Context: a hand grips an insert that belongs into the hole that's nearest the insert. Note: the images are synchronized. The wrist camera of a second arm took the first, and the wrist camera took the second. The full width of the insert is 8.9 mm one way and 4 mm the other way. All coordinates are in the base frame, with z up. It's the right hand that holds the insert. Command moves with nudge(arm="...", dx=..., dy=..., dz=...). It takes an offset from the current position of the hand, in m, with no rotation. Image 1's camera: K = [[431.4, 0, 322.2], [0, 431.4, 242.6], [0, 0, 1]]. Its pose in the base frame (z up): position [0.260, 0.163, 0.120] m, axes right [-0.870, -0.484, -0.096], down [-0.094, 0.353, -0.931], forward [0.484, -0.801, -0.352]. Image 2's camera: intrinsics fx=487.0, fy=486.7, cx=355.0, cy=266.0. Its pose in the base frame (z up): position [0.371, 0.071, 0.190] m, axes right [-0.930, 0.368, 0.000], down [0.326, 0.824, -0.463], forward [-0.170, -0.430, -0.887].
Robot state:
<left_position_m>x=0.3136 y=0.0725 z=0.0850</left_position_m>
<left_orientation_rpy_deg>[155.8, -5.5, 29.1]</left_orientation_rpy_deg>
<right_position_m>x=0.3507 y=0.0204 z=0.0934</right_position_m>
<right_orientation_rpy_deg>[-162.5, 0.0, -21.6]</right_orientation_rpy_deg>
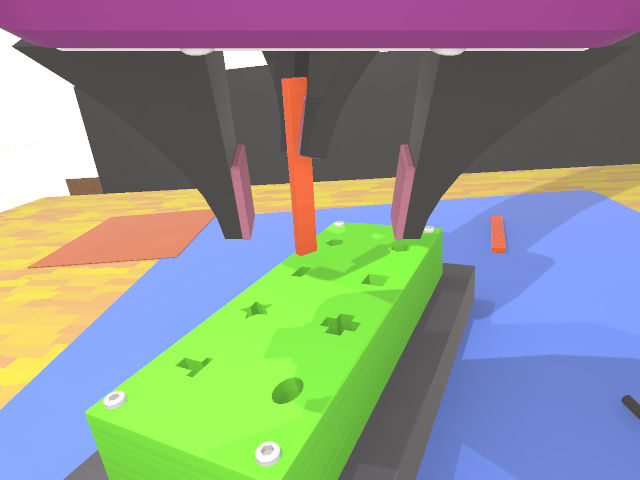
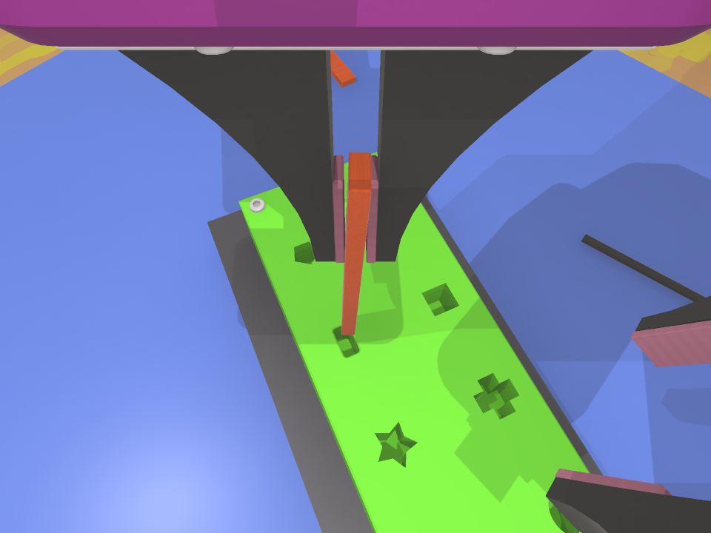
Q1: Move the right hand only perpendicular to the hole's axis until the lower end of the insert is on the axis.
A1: nudge(arm="right", dx=0.0019, dy=0.0027, dz=0.0000)

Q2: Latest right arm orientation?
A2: [-162.5, 0.0, -21.6]

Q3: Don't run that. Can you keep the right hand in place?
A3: nudge(arm="right", dx=0.0000, dy=0.0000, dz=0.0000)
